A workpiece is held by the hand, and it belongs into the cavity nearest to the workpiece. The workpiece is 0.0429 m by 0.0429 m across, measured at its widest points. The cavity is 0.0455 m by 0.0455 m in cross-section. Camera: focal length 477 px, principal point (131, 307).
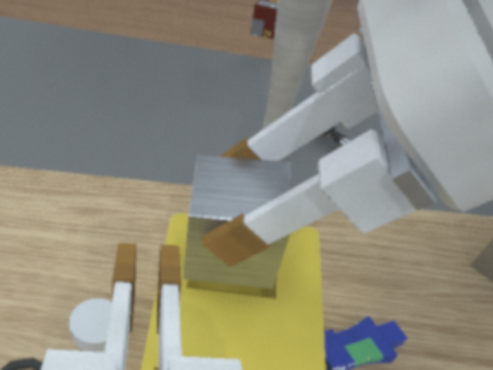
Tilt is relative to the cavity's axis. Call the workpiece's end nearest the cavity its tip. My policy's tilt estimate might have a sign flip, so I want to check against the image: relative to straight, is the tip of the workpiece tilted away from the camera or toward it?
The tip is tilted toward the camera.
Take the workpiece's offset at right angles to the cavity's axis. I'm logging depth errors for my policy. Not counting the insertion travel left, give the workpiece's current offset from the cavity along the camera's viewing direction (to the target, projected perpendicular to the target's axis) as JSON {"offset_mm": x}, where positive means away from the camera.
{"offset_mm": -5.9}
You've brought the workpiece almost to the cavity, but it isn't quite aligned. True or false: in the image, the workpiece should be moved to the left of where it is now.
False
